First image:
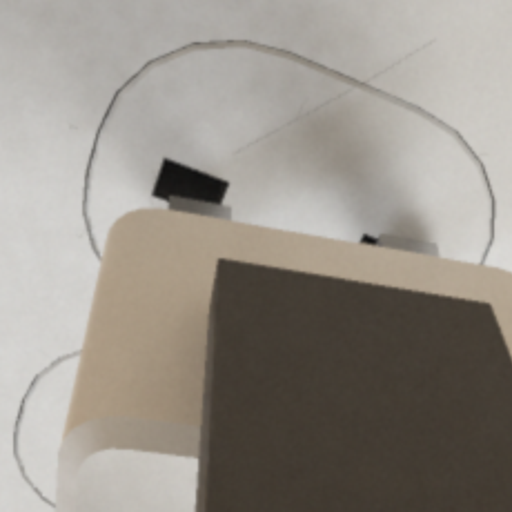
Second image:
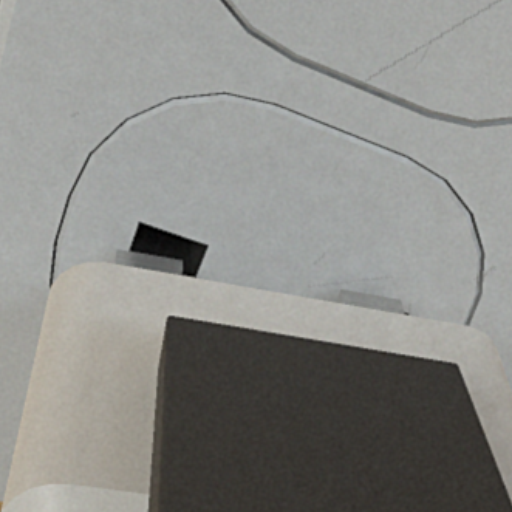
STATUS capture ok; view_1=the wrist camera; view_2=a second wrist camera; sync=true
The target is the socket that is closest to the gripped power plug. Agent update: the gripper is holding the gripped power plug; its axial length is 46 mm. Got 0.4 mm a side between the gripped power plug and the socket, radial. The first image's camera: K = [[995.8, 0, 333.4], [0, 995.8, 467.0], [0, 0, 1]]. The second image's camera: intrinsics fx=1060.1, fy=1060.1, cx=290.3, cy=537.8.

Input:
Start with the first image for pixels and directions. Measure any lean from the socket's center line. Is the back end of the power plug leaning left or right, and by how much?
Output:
Right, 2.7°

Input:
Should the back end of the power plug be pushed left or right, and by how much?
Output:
Left, 2.7°

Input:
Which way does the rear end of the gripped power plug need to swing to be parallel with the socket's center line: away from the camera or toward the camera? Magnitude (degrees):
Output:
Away, 1.2 deg

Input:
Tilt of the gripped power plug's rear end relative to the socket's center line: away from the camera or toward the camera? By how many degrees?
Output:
Toward, 1.2 deg

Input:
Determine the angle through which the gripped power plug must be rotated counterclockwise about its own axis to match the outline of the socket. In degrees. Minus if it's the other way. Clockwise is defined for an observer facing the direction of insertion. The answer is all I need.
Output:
-10.5

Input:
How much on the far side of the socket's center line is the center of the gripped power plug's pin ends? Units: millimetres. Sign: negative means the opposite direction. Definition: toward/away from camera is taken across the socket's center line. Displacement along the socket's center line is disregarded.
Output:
0
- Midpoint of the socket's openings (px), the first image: [290, 226]
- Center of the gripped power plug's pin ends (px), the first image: [302, 234]
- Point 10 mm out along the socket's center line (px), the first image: [287, 280]
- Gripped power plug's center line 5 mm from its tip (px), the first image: [304, 259]
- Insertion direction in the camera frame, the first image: [0.00, -0.70, 0.71]
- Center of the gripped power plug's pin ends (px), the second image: [258, 290]
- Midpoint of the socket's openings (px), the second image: [271, 289]
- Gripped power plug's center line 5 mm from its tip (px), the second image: [259, 317]
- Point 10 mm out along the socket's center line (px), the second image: [280, 343]
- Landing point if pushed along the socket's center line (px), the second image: [257, 286]
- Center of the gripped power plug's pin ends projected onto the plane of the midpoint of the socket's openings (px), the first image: [303, 230]

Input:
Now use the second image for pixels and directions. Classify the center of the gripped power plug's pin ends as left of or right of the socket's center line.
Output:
Left

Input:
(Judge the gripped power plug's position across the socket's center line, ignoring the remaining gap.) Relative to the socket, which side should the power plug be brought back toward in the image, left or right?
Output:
Right

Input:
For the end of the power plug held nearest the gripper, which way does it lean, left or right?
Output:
left
